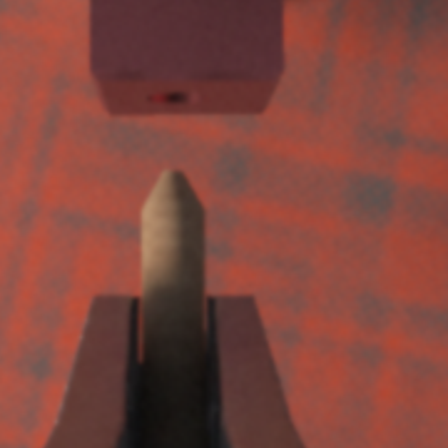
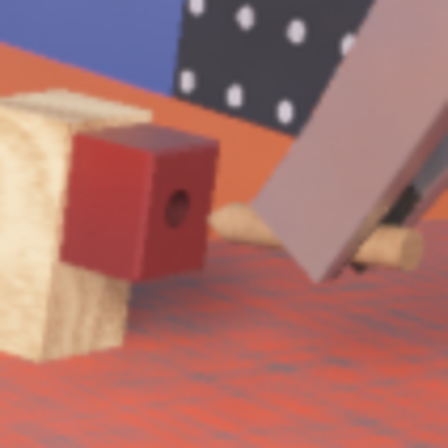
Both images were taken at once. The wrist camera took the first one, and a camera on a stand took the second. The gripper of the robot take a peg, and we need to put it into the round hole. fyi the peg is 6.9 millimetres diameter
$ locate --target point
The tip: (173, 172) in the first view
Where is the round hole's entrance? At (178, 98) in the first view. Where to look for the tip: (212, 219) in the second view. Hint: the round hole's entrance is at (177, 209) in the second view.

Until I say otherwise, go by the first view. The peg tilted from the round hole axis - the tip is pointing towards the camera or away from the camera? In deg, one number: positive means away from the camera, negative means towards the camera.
+5
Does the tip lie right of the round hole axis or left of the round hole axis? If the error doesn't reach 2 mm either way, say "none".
none
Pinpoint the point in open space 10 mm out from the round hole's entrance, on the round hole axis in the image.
(178, 187)
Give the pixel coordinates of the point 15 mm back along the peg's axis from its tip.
(173, 309)
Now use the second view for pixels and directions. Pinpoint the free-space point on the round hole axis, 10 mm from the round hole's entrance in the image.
(222, 220)
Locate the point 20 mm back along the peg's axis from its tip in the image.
(306, 233)
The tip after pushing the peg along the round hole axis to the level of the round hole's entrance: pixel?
(175, 209)
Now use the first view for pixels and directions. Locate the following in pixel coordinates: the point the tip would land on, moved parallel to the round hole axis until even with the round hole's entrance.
(173, 98)
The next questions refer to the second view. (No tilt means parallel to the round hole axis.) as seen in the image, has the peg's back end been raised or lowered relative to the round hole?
it's been raised.
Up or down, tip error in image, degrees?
Down 5°
